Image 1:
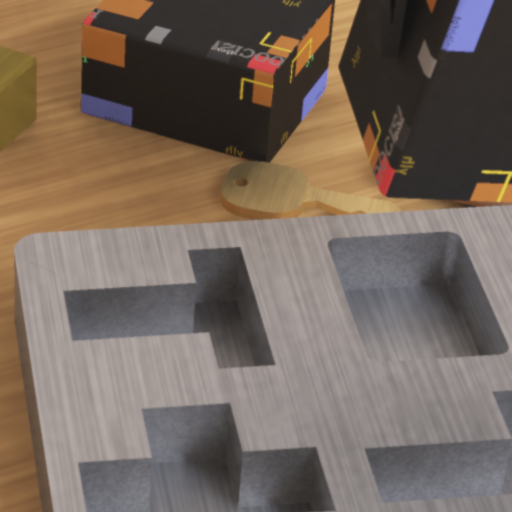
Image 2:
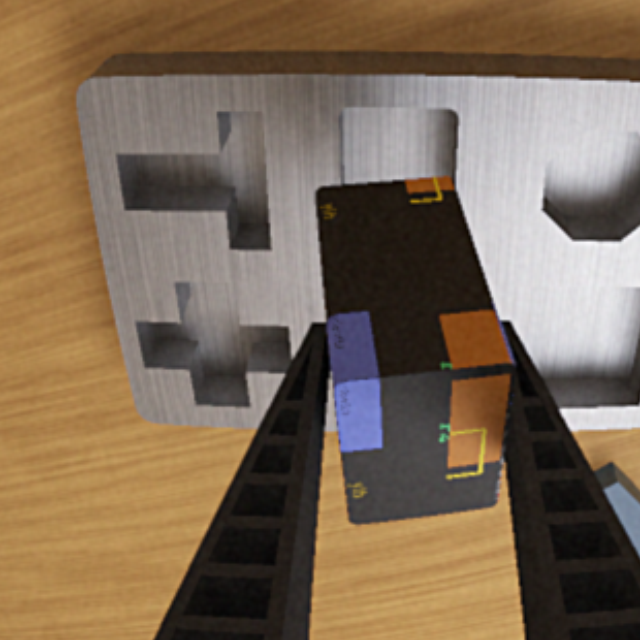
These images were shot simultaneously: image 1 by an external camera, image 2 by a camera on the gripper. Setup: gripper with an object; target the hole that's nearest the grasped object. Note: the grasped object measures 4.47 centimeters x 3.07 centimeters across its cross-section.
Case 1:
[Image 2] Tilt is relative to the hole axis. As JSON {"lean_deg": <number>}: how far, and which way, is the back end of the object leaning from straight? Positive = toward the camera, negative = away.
{"lean_deg": -7.9}

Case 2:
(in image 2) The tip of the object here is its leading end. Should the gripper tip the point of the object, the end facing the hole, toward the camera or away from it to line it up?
Away from it

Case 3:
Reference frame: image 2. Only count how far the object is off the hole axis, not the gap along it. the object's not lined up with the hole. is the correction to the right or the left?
to the right

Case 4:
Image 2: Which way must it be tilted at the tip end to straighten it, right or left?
right

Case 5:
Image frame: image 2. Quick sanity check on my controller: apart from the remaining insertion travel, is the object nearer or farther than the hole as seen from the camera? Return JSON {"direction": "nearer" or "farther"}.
{"direction": "nearer"}

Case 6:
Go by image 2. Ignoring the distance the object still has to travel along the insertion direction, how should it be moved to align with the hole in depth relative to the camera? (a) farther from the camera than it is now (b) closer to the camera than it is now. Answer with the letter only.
a
